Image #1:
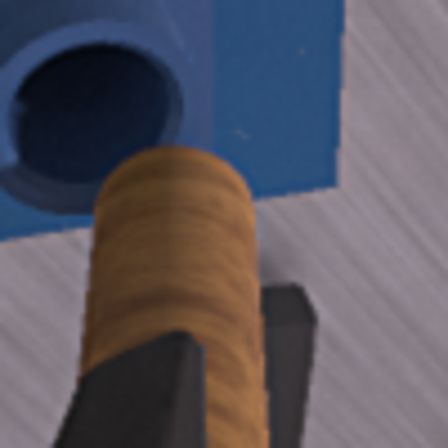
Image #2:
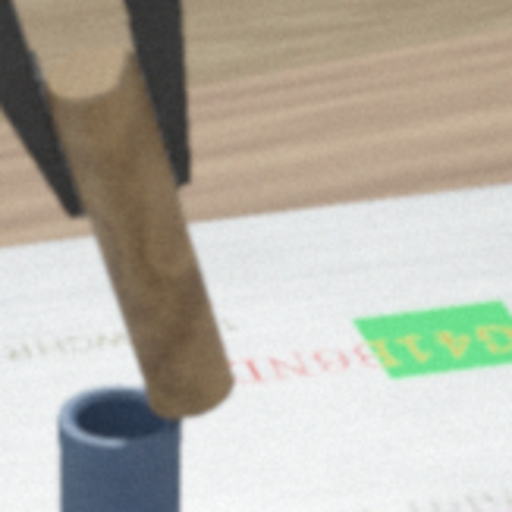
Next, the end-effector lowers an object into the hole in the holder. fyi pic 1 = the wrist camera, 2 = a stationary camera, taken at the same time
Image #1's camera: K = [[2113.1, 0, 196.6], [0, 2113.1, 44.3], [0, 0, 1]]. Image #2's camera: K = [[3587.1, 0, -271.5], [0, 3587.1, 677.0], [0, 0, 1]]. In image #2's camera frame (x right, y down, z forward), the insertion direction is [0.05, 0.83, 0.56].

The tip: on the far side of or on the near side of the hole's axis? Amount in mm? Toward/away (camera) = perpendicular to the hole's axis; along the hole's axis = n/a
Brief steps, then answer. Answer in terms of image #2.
Image #2: tip at (193, 393), hole at (120, 414)
Image #1: tip at (174, 215), hole at (91, 120)
Let g be the gap along the axis, d the offset away from image #2's camera, and s the offset to the right in image #2
s ≈ 11.5 mm
In image #2 it looks 3.4 mm out along the axis: 0.87 g + 0.5 d - 0.01 s = 3.4
In image #1 it looks 3.8 mm across the axis (right is positive): 1.0 d + 0.04 s = 3.8
Solving: g = 2.1 mm, d = 3.3 mm
Answer: 3.3 mm to the far side
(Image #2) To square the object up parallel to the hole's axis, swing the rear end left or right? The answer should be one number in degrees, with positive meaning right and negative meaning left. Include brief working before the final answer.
Tip at (193, 393)
50 mm back along its center line: (113, 145)
If it were straight, that would be at (199, 104)
The difference has a component of 84.9 px left
At about 6.68 px/mm, that's 84.9 / 6.68 = 12.7 mm
Its rear end leans asin(12.7 / 50) = 15° that way, so its tip points right
Answer: 15
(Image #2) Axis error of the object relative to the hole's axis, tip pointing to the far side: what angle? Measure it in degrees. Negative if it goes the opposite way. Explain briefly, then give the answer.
If it were straight, the object would be seen about 61° from end-on
It's seen about 51° from end-on
Its rear end leans 61 - 51 = 10° to the near side, so its tip points to the far side
Answer: 10
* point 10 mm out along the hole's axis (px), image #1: (117, 186)
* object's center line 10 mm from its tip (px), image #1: (173, 267)
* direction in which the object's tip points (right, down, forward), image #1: [0.00, -0.36, 0.93]
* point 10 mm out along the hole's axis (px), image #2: (120, 359)
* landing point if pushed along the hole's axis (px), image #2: (193, 404)
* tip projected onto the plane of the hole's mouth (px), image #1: (168, 201)
